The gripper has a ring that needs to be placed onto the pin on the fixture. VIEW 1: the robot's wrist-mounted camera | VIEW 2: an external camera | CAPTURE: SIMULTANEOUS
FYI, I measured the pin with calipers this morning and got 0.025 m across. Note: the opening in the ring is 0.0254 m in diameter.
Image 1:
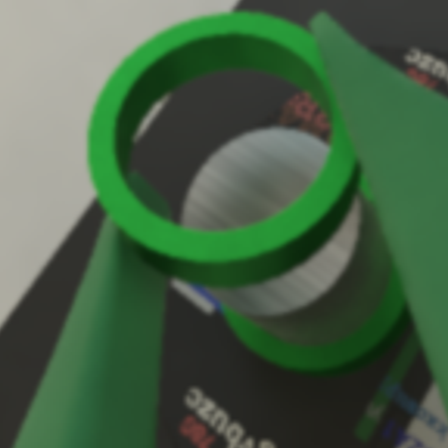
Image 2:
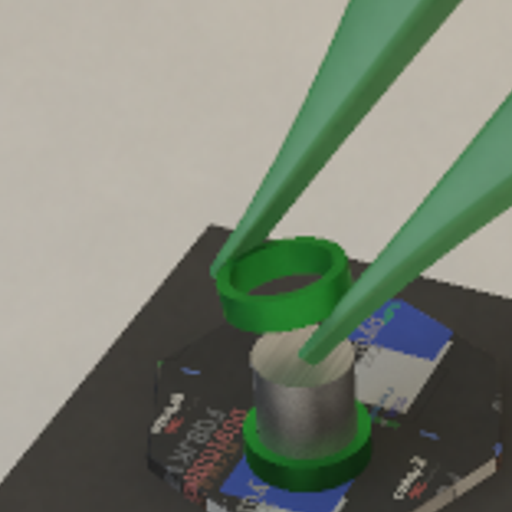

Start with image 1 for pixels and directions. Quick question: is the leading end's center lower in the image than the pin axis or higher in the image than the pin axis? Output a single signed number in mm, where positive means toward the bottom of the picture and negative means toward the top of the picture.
-2.4

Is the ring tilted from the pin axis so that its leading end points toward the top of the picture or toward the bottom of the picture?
down

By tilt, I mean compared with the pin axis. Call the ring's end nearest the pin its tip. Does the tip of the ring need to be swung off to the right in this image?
Yes.

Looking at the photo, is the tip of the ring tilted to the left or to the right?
To the left.
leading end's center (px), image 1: x=231, y=158
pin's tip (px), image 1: x=268, y=216
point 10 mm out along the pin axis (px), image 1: x=244, y=194
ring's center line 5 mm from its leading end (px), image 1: x=226, y=138
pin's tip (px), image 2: x=302, y=355
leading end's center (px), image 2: x=288, y=300
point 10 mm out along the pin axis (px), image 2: x=300, y=322
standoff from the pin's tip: 16.8 mm
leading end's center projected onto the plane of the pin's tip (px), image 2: x=292, y=355
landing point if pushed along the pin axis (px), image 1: x=271, y=198
